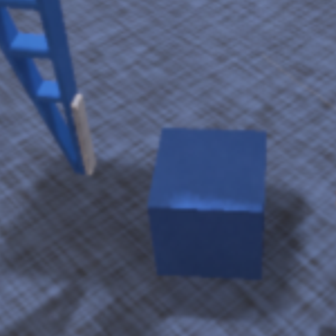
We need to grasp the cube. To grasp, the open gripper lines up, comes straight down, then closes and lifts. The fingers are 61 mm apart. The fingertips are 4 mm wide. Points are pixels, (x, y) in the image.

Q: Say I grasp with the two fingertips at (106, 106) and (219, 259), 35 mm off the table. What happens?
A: The fingers miss it, and close on air.
